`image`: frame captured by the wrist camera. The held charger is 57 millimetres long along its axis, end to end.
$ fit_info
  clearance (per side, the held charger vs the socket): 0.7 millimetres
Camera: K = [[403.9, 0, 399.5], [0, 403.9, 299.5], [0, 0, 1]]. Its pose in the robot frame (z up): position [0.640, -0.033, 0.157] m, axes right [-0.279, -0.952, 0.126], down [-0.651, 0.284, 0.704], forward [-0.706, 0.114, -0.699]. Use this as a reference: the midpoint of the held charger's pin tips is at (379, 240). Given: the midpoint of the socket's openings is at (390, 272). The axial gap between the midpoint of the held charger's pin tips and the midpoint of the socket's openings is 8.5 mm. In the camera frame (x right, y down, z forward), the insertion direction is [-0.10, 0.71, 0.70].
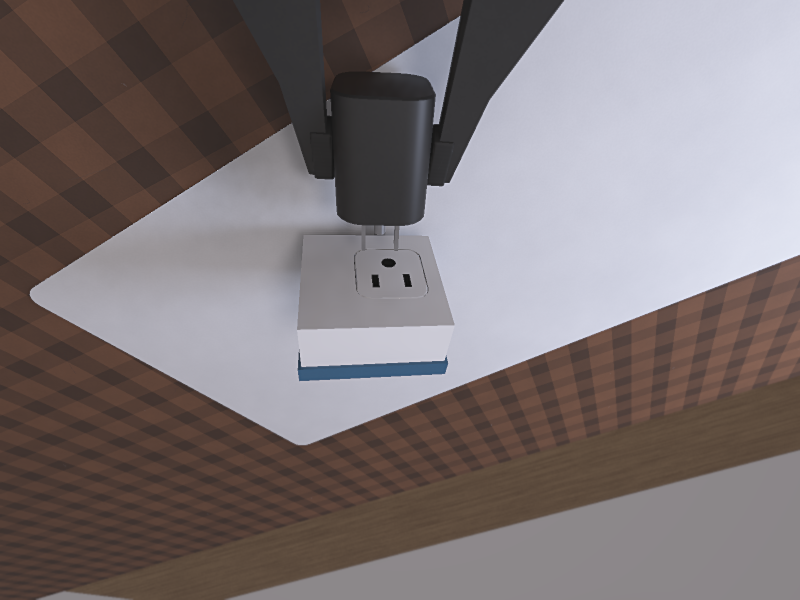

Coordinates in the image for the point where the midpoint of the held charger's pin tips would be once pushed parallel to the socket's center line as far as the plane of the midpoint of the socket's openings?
(378, 256)
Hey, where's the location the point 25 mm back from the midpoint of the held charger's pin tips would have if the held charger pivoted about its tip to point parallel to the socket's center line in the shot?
(384, 184)
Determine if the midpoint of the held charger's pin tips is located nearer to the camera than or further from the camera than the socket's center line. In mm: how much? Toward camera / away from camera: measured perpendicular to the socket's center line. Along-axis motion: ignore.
further, 9.2 mm
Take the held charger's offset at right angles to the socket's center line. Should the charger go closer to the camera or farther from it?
Closer
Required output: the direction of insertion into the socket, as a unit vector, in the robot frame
[-0.93, 0.38, 0.00]
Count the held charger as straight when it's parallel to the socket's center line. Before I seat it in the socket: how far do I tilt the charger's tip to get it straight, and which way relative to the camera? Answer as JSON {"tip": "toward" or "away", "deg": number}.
{"tip": "away", "deg": 5}
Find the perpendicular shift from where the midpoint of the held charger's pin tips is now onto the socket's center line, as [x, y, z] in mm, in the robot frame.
[-1.5, -3.6, 9.9]
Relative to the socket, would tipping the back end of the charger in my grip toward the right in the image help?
Yes
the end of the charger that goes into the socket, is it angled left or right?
right
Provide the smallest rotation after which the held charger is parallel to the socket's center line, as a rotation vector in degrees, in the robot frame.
[-2, -5, -2]
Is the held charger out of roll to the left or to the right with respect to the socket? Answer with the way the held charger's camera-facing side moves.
left
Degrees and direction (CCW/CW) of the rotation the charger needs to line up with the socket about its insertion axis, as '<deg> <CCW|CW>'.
5 CCW
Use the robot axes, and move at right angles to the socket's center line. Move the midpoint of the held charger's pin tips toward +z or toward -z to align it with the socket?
+z
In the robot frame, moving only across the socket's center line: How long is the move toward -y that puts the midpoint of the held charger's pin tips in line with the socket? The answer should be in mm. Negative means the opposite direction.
+3.6
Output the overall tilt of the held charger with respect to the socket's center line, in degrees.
6°
